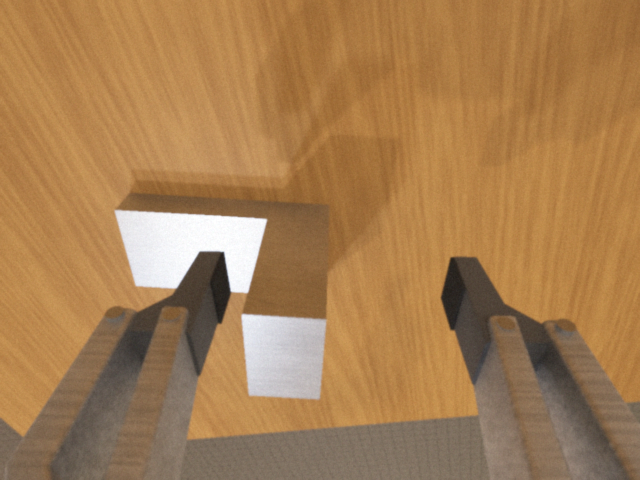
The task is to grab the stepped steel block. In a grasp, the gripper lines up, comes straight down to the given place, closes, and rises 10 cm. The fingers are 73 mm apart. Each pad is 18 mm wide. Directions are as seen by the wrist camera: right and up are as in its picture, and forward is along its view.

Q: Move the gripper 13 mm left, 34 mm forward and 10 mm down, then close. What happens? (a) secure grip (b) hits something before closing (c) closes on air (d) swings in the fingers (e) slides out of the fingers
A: a
